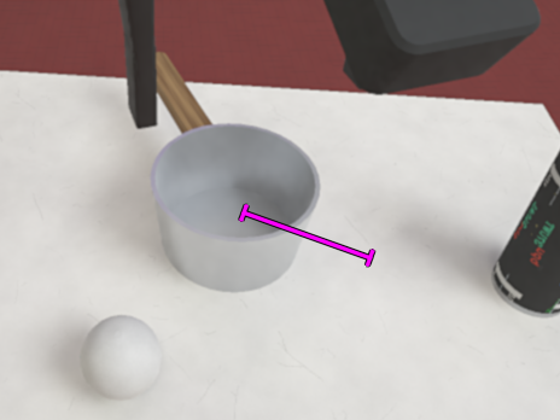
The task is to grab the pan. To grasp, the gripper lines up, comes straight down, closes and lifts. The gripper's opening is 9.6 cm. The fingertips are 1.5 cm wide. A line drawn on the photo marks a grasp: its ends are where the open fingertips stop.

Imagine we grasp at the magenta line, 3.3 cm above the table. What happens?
It's held firmly, and lifts cleanly.
